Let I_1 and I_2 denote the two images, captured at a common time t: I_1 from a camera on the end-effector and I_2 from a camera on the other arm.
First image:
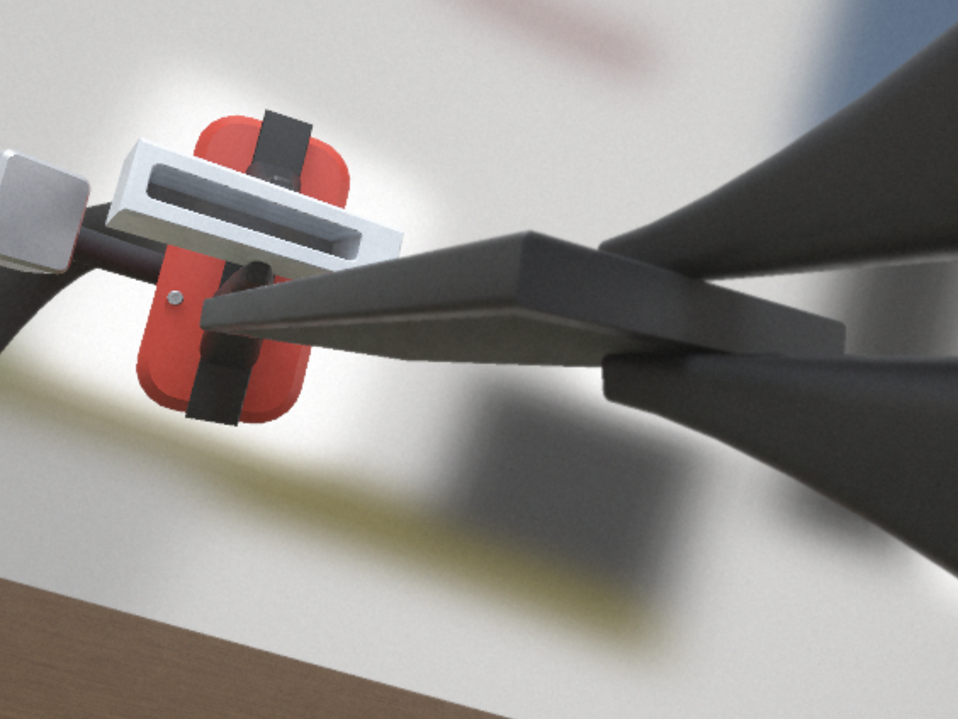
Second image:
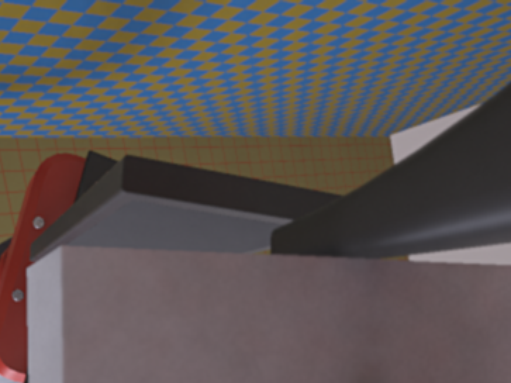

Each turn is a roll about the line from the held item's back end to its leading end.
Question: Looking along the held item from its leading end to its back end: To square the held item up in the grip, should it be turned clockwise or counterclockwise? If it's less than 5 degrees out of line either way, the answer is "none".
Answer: Clockwise
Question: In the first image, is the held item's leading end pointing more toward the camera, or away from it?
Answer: Away
